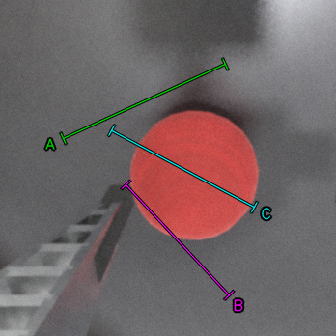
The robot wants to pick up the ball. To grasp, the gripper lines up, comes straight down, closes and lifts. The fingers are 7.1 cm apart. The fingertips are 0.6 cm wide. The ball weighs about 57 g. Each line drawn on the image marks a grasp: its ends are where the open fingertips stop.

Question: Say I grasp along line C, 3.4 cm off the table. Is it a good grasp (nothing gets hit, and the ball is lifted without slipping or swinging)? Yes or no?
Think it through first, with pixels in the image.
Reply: Open fingertips: (111, 130) and (254, 207)
Way in: clear.
The fingers overlap it by 2.3 cm from their tips.
Width at the pads: 5.5 cm
Once gripped, the pads press on it about 10° from head-on.
Weight: about 57 g
Center of mass: (195, 173), 0.2 cm horizontally from the middle of where it's gripped
The pads can hold that.
Answer: Yes
